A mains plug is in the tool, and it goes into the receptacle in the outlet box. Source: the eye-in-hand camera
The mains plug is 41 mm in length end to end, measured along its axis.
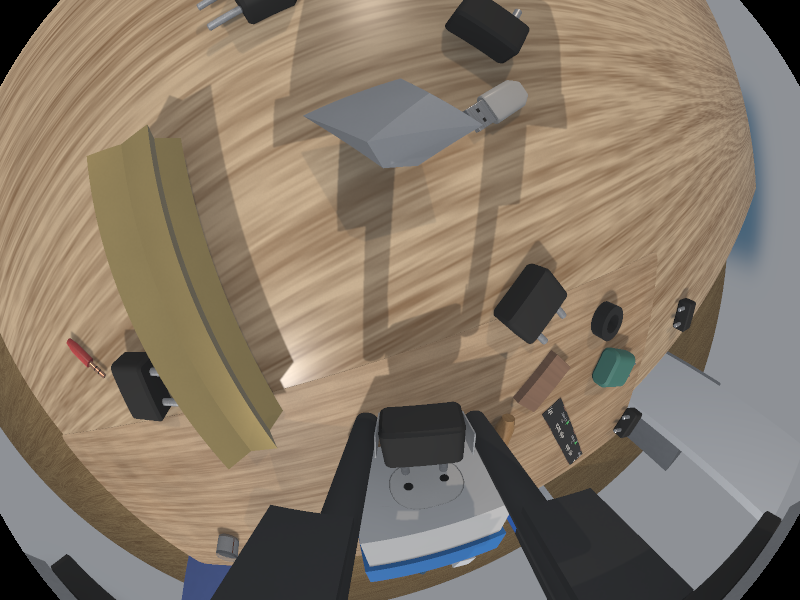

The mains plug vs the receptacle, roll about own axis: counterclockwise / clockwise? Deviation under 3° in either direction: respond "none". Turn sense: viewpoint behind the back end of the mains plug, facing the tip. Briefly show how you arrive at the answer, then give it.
Across its tip, its midline runs from (401, 472) to (447, 468)
Matched to the receptacle, that would run from (402, 476) to (446, 464)
So it's rolled about 13° clockwise
=> clockwise

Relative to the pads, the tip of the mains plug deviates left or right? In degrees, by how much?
5° right

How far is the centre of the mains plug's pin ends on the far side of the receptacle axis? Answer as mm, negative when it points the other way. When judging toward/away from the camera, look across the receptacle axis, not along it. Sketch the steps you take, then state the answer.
Tip at (424, 471), receptacle at (426, 482)
Gap along the axis ≈ 5.4 mm
Pushed straight in, it lands at (424, 476)
Its miss has a component of 5.5 px farther from the camera
Scale that way ≈ 1.51 px/mm
Offset = 5.5 / 1.51 = 3.6 mm
=> 3.6

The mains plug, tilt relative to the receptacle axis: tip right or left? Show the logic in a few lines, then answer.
Tip at (424, 471)
30 mm back along its center line: (422, 433)
If it were straight, that would be at (426, 431)
The difference has a component of 3.9 px left
At about 2.3 px/mm, that's 3.9 / 2.3 = 1.7 mm
Its back end leans asin(1.7 / 30) = 3° that way, so its tip points right
=> right

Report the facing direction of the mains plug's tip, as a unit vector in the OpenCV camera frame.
[0.09, 0.93, 0.36]

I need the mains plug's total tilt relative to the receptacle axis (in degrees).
4
